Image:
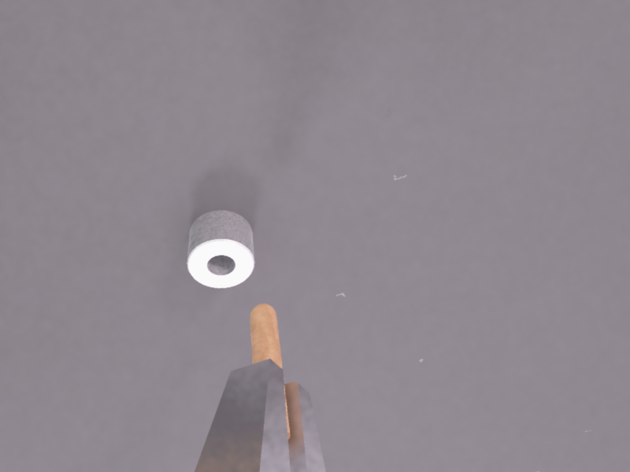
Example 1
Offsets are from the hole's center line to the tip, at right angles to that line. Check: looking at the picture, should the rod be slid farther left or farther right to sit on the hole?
Farther left

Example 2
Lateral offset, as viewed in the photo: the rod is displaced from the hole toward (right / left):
Right

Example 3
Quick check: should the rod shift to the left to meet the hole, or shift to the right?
It should shift to the left.

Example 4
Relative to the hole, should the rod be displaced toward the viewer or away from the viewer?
Toward the viewer

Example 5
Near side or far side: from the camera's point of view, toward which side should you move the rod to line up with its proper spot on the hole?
Near side

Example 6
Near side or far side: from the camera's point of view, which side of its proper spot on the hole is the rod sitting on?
Far side
